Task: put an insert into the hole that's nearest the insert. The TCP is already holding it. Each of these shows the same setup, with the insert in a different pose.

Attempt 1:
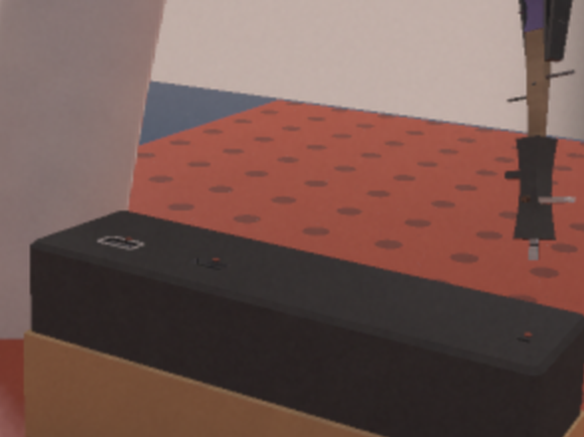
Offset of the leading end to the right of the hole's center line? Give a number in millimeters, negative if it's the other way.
+1.0
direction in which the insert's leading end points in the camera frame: [-0.04, 0.98, -0.18]
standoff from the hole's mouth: 23.0 mm

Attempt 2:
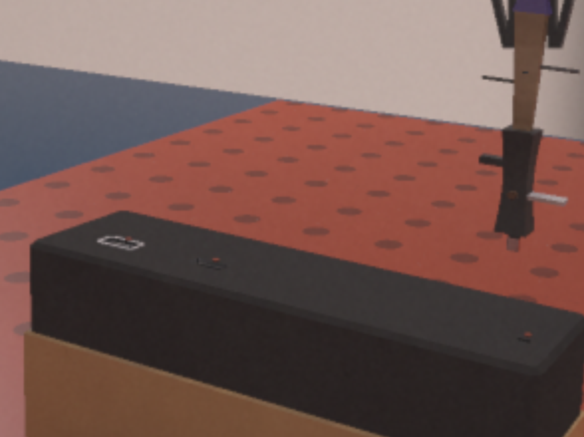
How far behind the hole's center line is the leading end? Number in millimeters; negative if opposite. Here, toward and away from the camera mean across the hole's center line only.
-3.9
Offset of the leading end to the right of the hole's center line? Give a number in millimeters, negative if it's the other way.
-4.8
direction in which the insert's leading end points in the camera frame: [-0.07, 0.98, 0.19]
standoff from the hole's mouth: 26.4 mm

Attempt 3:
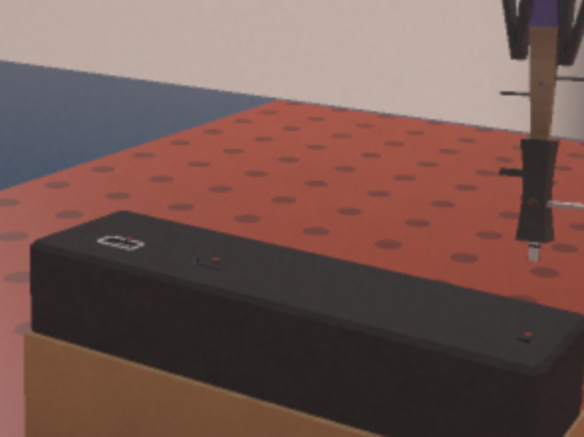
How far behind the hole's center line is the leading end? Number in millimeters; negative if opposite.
+3.7
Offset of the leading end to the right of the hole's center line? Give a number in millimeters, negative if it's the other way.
+1.1
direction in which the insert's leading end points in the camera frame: [-0.05, 1.00, 0.01]
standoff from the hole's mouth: 21.6 mm

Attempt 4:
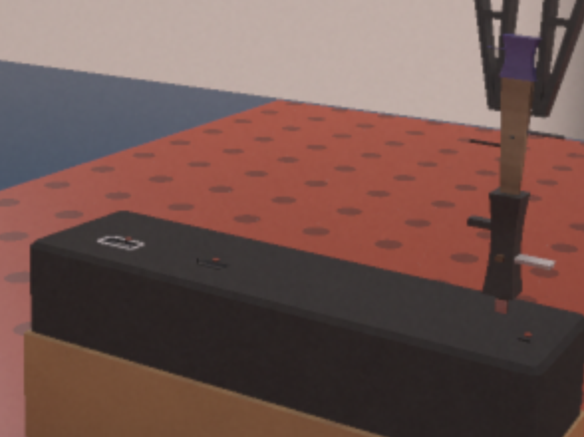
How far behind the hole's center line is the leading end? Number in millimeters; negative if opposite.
-5.2
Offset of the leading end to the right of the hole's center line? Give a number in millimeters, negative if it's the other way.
-6.7
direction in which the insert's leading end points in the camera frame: [-0.06, 0.98, 0.19]
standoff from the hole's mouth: 9.5 mm

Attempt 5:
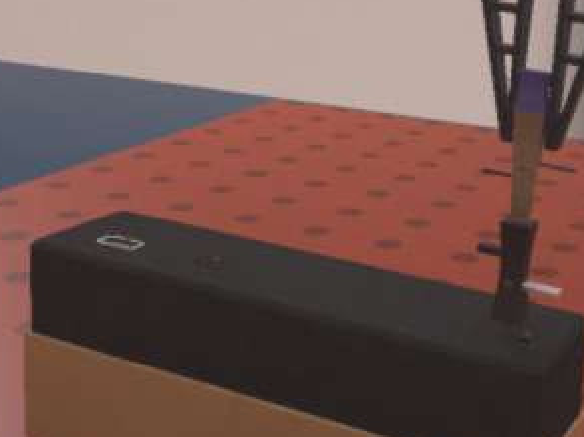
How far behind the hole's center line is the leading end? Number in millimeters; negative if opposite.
+1.0
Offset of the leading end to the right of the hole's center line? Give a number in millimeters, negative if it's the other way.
-4.6
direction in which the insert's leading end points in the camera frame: [-0.09, 0.97, 0.21]
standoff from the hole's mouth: 0.2 mm

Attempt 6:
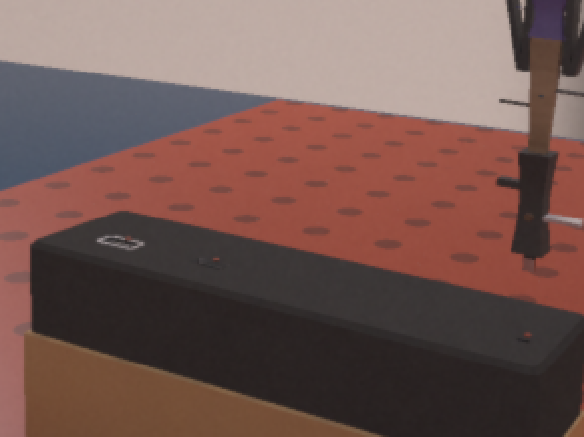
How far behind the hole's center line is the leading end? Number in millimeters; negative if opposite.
0.0
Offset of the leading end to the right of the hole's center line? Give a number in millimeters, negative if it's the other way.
0.0
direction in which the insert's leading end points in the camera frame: [-0.06, 0.98, 0.19]
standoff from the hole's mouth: 19.8 mm

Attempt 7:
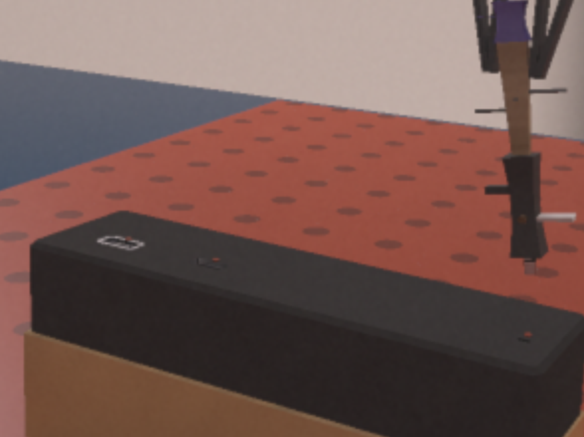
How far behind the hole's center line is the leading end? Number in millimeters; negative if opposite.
+1.9
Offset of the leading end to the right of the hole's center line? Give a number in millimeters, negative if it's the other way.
+0.6
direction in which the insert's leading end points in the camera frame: [0.08, 0.99, 0.13]
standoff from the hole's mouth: 18.2 mm

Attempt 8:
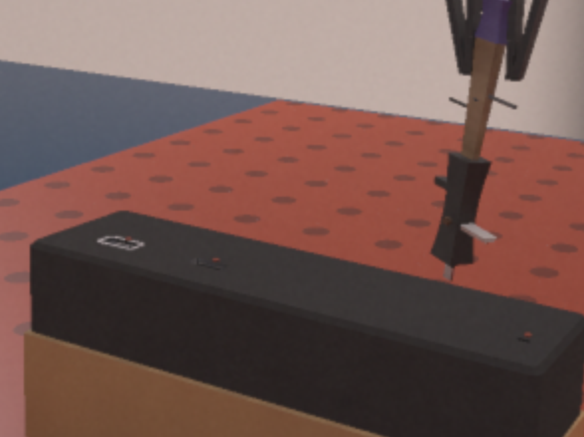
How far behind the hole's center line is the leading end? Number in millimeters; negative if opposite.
-11.3
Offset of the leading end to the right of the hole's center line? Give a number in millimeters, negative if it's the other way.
-21.2
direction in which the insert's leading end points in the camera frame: [-0.17, 0.96, 0.20]
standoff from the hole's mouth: 20.0 mm
